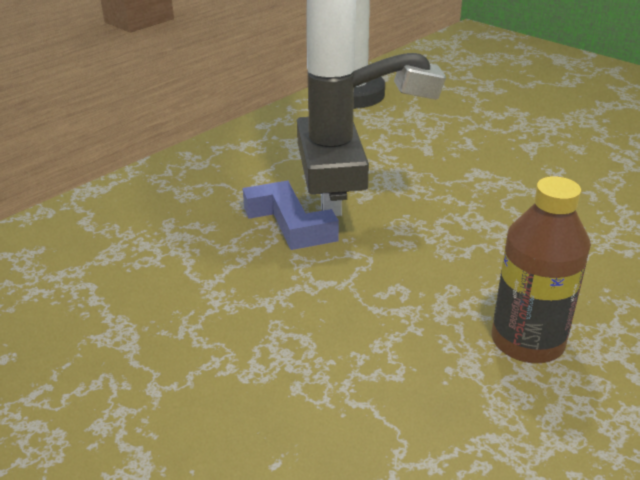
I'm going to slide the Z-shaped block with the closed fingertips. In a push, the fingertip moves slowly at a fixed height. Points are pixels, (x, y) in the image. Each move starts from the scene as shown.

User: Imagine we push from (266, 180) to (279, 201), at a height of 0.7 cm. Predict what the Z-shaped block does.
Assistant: It slides along with almost no turn.

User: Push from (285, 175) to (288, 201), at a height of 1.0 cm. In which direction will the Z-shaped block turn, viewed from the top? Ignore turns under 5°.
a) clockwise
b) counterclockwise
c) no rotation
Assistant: c
